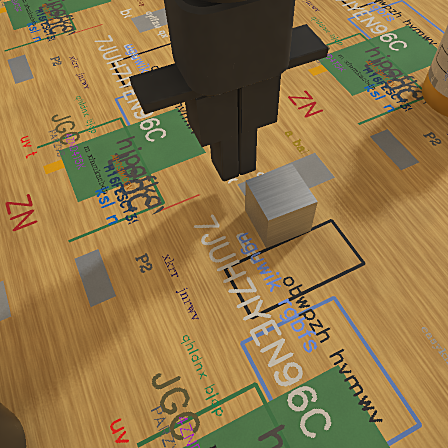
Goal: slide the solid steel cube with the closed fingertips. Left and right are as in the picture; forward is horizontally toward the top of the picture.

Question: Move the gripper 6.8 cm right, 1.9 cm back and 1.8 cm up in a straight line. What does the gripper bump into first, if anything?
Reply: The solid steel cube
